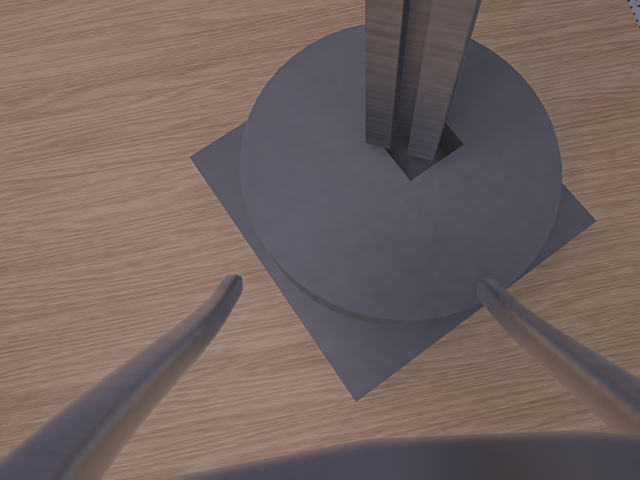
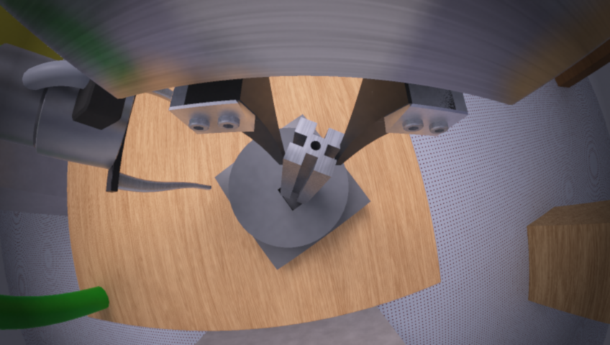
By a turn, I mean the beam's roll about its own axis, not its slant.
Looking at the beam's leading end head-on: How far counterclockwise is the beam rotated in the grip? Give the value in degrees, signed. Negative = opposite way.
+20

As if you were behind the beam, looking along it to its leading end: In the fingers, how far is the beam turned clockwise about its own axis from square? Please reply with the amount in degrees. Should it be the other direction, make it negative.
+20
